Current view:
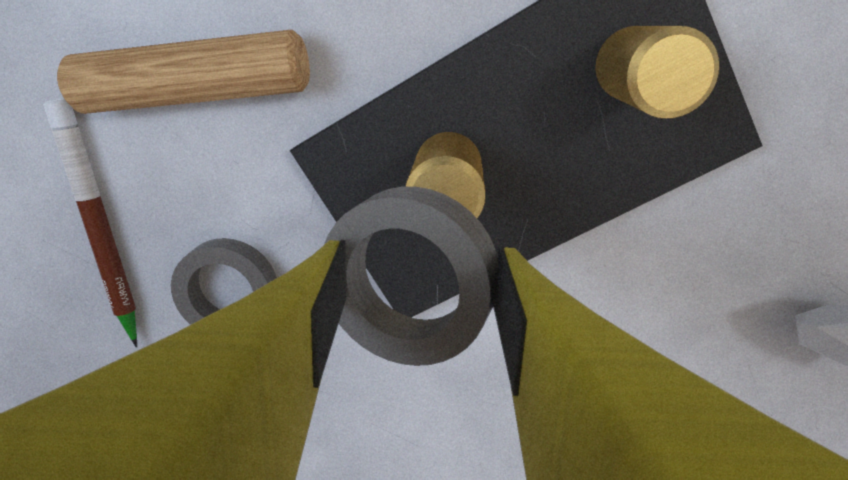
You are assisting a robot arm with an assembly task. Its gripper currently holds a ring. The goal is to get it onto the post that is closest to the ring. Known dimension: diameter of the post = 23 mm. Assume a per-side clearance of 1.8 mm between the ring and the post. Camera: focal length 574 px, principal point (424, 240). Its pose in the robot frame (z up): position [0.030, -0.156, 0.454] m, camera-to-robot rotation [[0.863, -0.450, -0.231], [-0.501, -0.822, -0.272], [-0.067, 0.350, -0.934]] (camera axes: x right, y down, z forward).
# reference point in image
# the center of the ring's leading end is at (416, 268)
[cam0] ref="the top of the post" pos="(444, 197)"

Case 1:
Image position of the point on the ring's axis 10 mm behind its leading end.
(401, 285)
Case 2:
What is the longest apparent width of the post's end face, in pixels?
67 px
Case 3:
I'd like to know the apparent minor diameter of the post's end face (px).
64 px
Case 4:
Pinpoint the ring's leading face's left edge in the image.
(340, 247)
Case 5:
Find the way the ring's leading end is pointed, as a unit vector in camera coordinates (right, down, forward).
[0.32, -0.32, 0.89]
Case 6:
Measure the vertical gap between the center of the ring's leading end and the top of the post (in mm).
31.8 mm
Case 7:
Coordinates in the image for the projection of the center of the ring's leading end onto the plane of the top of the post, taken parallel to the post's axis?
(425, 224)
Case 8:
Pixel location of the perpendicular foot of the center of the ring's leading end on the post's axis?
(439, 236)
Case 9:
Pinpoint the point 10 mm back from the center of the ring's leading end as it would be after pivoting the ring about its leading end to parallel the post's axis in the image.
(413, 286)
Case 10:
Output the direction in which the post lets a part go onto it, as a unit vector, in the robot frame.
[0.00, 0.00, -1.00]
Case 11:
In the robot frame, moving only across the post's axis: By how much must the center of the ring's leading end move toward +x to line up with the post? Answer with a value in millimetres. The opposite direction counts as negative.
8.9
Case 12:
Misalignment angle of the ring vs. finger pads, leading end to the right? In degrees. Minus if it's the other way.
18
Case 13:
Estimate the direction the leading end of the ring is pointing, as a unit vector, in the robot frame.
[0.21, -0.14, -0.97]
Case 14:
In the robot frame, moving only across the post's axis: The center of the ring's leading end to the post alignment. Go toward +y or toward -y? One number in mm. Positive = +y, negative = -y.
4.4
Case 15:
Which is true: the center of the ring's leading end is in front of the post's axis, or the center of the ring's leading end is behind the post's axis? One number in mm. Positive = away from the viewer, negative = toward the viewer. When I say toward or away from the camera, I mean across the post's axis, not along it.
9.0
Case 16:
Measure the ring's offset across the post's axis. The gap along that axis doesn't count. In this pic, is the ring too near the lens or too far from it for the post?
Too far
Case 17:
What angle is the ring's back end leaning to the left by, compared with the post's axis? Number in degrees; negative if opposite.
15
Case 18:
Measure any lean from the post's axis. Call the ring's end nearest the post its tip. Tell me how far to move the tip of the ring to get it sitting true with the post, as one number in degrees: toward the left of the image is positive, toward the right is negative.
15°
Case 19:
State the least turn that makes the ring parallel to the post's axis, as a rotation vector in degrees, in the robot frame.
[8, 12, 0]
